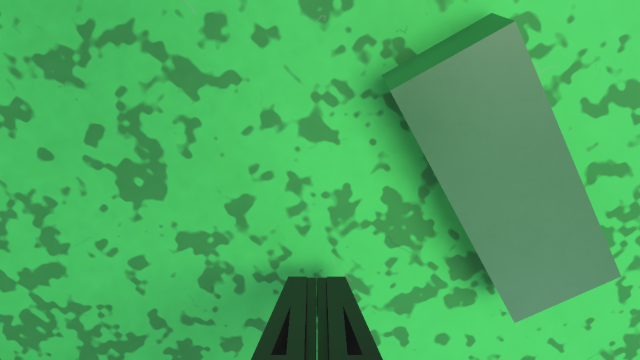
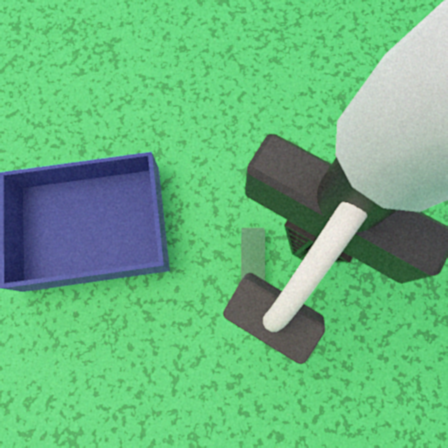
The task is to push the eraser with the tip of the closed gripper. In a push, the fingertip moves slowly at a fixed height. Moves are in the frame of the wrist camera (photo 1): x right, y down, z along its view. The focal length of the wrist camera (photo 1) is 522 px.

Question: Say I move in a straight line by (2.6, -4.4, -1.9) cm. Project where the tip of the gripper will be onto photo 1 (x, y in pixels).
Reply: (454, 81)

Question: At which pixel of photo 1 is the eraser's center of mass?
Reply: (503, 177)

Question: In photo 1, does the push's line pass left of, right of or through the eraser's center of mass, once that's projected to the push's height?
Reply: Left of it

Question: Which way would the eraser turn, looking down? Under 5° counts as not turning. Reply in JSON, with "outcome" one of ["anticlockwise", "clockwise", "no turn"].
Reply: {"outcome": "clockwise"}

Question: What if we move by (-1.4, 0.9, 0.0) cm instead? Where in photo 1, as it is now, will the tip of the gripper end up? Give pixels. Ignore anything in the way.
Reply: (253, 338)
